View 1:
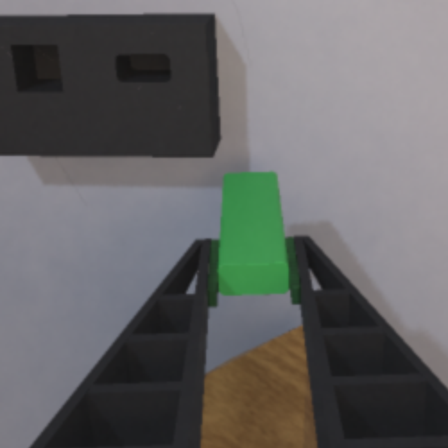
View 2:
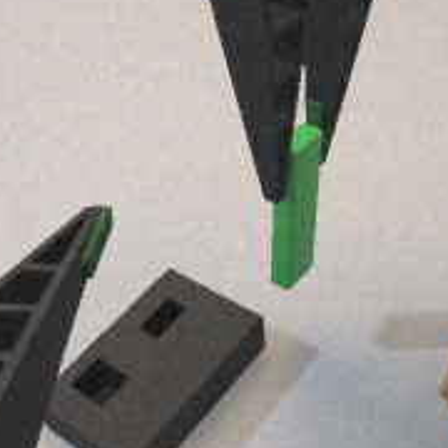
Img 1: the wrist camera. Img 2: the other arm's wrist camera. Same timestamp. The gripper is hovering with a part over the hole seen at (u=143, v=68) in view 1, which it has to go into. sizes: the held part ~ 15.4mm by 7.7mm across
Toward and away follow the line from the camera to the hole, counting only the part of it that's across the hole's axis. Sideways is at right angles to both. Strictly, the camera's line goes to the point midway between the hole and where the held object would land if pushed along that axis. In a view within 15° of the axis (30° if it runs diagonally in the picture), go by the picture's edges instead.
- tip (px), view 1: (250, 184)
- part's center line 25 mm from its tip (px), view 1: (251, 223)
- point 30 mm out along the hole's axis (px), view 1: (114, 97)
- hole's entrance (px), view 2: (162, 317)
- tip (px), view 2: (291, 273)
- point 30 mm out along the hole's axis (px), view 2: (149, 256)
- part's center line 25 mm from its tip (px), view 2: (295, 213)
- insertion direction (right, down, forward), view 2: [0.02, 0.79, 0.61]
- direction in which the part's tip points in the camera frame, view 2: [-0.04, 0.84, 0.54]
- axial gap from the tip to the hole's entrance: 12 mm
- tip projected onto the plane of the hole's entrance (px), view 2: (292, 296)
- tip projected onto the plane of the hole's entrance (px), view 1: (254, 169)
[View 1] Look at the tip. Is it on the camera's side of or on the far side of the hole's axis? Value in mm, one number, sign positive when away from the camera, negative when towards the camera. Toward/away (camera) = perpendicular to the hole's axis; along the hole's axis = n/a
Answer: 11
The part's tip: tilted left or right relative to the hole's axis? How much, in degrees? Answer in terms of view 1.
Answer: 6 degrees left
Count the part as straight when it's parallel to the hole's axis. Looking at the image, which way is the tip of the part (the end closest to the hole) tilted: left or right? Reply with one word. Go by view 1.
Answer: left
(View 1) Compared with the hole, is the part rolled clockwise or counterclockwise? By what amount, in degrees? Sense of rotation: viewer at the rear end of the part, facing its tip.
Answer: 0 degrees
